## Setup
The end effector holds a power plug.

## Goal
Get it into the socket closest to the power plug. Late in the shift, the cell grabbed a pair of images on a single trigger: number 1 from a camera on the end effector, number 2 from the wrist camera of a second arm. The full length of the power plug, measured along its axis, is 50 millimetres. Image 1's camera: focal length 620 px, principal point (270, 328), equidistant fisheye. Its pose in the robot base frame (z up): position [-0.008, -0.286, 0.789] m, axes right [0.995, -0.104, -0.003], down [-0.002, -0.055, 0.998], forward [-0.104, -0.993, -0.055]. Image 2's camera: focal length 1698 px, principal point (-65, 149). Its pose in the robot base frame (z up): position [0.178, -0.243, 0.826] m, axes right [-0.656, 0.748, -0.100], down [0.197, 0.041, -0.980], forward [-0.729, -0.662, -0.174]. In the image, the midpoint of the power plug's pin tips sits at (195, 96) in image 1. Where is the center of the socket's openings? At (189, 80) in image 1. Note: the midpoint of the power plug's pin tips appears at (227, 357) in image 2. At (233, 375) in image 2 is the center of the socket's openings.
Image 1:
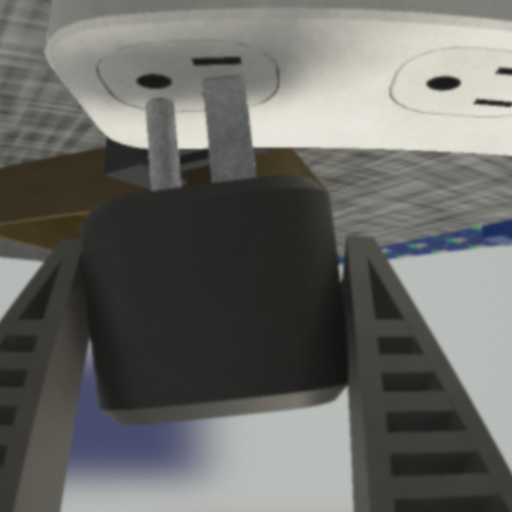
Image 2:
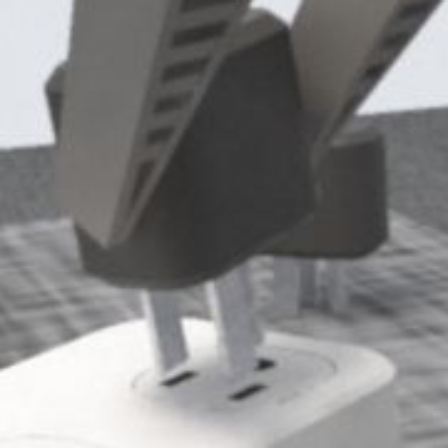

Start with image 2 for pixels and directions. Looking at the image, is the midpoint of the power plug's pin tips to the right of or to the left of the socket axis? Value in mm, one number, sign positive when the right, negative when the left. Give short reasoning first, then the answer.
Tip at (227, 357), socket at (233, 375)
Gap along the axis ≈ 3.1 mm
Pushed straight in, it lands at (229, 377)
Its miss has a component of 4.4 px to the left
Scale that way ≈ 6.74 px/mm
Offset = 4.4 / 6.74 = 0.7 mm
=> -0.7

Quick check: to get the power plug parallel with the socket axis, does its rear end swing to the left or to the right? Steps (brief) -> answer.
Tip at (227, 357)
30 mm back along its center line: (189, 167)
If it were straight, that would be at (213, 161)
The difference has a component of 24.3 px to the left
At about 6.91 px/mm, that's 24.3 / 6.91 = 3.5 mm
Its rear end leans asin(3.5 / 30) = 7° that way, so its tip points to the right
=> Right

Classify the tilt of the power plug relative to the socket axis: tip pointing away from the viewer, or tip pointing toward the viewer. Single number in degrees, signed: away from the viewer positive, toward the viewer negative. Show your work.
Tip at (227, 357)
30 mm back along its center line: (189, 167)
If it were straight, that would be at (213, 161)
The difference has a component of 2.1 px toward the viewer
At about 1.34 px/mm, that's 2.1 / 1.34 = 1.6 mm
Its rear end leans asin(1.6 / 30) = 3° that way, so its tip points away from the viewer
=> 3

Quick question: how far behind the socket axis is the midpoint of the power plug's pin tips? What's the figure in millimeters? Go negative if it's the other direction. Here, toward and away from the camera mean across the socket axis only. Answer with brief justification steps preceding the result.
Image 2: tip at (227, 357), socket at (233, 375)
Image 1: tip at (195, 96), socket at (189, 80)
Let g be the gap along the axis, d the offset away from image 2's camera, and s the offset to the right in image 2
s ≈ -0.6 mm
In image 2 it looks 2.7 mm out along the axis: 0.95 g + 0.31 d = 2.7
In image 1 it looks 1.0 mm across the axis (right is positive): -0.68 d - 0.73 s = 1.0
Solving: g = 3.1 mm, d = -0.8 mm
=> -0.8

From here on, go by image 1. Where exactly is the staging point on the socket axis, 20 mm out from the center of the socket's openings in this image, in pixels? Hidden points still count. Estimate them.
(184, 196)

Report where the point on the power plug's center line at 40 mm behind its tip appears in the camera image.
(220, 345)

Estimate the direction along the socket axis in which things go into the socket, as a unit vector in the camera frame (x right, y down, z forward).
[0.00, -1.00, 0.06]

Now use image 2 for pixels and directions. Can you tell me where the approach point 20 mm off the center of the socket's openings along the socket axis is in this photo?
(224, 246)

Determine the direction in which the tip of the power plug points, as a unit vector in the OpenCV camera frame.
[0.22, 0.95, 0.21]

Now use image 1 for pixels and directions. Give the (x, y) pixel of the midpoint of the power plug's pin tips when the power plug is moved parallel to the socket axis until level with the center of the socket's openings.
(195, 79)

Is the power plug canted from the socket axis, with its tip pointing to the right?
No
